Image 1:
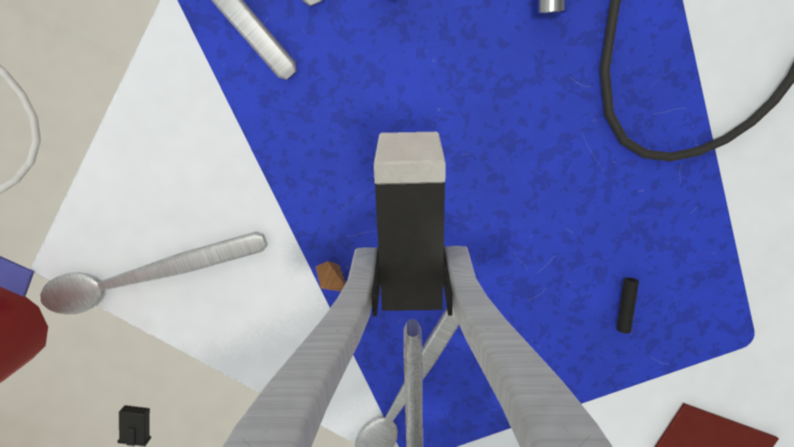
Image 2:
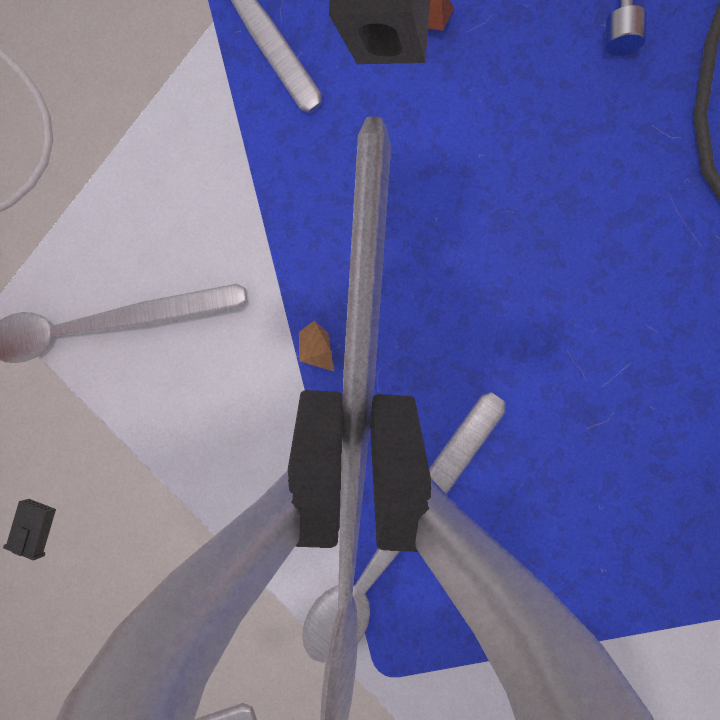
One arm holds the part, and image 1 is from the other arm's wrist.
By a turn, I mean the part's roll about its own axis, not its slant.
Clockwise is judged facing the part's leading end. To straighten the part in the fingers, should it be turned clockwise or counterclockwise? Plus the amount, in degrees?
Counterclockwise, 15 deg

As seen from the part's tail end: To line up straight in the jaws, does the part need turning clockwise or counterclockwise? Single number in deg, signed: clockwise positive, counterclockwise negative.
15

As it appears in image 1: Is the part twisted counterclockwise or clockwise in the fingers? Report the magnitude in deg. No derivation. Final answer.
Clockwise, 15 deg

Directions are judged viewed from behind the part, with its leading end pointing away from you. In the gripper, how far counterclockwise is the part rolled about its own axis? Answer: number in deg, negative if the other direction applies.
15
